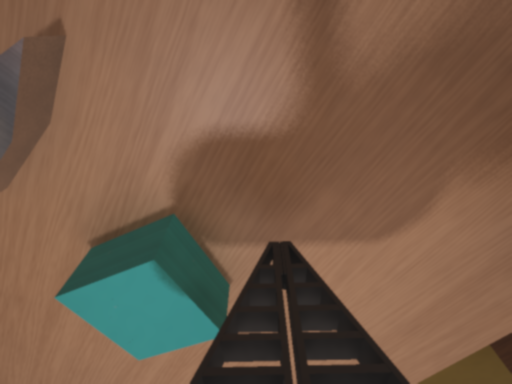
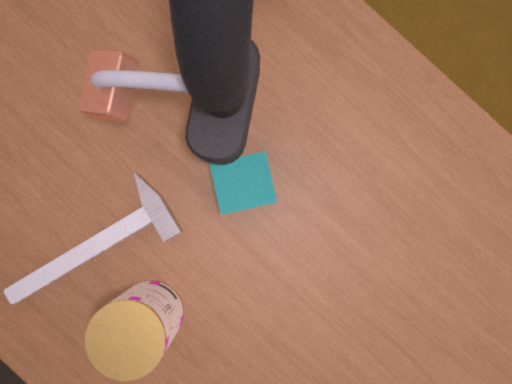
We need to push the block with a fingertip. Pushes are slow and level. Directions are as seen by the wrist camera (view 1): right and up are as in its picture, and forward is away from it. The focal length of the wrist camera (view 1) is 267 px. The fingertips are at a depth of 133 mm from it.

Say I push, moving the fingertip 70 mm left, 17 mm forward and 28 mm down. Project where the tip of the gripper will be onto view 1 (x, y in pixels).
(151, 292)

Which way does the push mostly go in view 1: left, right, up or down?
left

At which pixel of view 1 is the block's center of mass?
(155, 290)

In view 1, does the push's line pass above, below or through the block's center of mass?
Through it

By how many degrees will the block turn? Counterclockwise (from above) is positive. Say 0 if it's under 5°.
0

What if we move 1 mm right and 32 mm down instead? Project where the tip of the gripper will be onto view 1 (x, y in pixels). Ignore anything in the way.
(282, 312)

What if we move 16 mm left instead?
(248, 249)
